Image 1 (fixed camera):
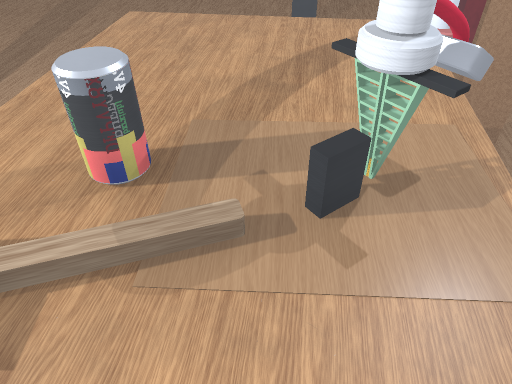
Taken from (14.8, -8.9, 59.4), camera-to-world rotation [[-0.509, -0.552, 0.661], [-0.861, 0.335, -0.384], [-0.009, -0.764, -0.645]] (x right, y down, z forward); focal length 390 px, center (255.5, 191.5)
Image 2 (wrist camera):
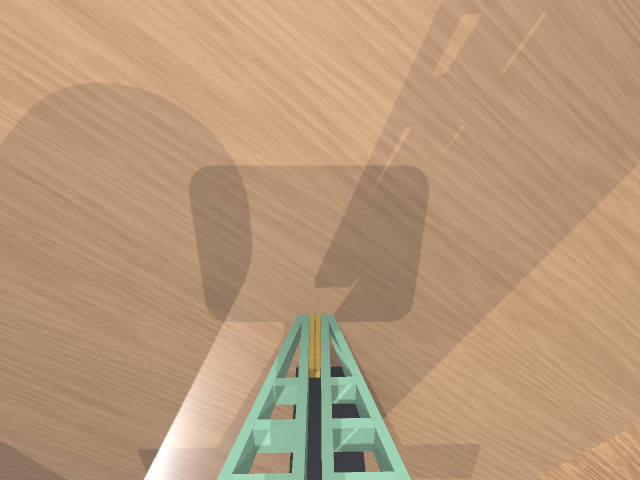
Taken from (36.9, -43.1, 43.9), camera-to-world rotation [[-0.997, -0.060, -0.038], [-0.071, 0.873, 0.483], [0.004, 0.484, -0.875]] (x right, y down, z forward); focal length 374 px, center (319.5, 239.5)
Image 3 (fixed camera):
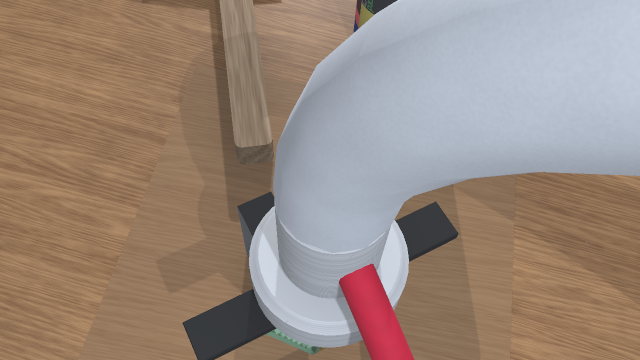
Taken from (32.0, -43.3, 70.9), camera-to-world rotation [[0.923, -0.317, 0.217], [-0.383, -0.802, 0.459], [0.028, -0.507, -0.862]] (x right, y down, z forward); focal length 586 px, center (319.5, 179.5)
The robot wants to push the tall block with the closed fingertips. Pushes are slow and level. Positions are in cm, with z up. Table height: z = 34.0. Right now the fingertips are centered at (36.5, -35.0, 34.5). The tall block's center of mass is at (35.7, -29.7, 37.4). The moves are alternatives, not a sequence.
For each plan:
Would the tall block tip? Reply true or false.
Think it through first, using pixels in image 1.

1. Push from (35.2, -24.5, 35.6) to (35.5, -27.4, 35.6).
Center of mass: (336, 173)
Path: (292, 212) to (316, 199)
The push is 1.6 cm up, and the edge of the base is 2.6 cm past the center of mass.
Tipping takes table friction over about 1.6, and most tables have less.
Answer: false

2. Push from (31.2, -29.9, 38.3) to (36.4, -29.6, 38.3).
Center of mass: (336, 173)
Path: (375, 192) to (332, 162)
The push is 4.3 cm up, and the edge of the base is 1.1 cm past the center of mass.
Tipping takes table friction over about 0.3, and most tables have more.
Answer: true

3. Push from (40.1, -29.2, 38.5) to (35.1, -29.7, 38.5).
Center of mass: (336, 173)
Path: (305, 143) to (342, 167)
The push is 4.5 cm up, and the edge of the base is 1.1 cm past the center of mass.
Tipping takes table friction over about 0.2, and most tables have more.
Answer: true
